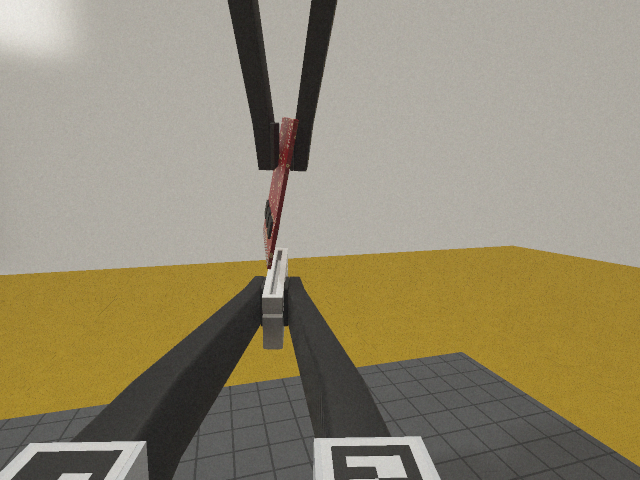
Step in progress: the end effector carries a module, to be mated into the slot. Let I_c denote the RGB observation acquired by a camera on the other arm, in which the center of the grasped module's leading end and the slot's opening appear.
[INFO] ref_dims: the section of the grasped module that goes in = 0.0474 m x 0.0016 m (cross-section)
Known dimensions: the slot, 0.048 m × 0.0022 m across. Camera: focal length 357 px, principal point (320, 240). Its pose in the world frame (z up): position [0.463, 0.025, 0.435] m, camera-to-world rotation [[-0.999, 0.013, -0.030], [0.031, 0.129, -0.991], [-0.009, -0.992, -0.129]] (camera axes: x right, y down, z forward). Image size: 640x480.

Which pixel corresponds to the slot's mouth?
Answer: (277, 268)

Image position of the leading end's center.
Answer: (266, 247)

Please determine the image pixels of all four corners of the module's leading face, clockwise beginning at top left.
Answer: (262, 231), (265, 231), (270, 269), (266, 268)

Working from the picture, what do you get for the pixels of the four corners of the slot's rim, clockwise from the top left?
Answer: (277, 249), (282, 249), (275, 294), (269, 294)

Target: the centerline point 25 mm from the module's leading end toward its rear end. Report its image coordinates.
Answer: (276, 193)

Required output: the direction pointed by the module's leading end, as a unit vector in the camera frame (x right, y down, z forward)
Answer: [-0.21, 0.93, 0.30]

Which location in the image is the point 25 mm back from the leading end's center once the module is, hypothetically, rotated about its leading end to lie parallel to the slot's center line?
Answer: (265, 192)

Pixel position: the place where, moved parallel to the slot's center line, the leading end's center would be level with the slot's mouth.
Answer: (266, 265)

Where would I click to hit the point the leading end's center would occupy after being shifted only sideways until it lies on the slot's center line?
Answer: (276, 250)

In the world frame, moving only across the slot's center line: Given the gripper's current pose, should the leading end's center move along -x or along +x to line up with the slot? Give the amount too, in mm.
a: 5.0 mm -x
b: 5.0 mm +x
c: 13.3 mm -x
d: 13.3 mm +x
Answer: a

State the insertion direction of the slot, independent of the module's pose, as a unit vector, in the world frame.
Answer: [0.03, -0.20, -0.98]

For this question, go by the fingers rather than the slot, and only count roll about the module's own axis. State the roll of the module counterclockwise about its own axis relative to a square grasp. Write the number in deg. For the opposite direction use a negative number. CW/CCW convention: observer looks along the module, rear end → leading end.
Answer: +11.3

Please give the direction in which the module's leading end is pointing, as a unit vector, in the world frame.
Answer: [0.21, -0.18, -0.96]

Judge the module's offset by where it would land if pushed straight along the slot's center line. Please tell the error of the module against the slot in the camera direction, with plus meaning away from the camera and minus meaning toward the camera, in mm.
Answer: +4.4 mm

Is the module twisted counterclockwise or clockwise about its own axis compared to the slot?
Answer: Counterclockwise

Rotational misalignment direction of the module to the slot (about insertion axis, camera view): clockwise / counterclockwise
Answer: counterclockwise

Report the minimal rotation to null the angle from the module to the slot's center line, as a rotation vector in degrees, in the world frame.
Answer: [-1, 10, -2]

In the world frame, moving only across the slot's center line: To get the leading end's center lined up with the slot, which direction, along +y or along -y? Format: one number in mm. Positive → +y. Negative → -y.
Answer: +3.8

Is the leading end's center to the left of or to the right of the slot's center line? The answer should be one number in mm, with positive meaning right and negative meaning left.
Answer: -4.6

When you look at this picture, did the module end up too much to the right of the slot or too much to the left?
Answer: left

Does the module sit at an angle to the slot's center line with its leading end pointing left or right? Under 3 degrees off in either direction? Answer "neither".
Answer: Left

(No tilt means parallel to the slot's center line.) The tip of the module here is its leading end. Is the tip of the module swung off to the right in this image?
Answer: No.

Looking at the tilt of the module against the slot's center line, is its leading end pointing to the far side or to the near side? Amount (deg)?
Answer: 0.0 degrees

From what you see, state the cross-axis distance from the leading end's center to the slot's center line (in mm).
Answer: 6.3
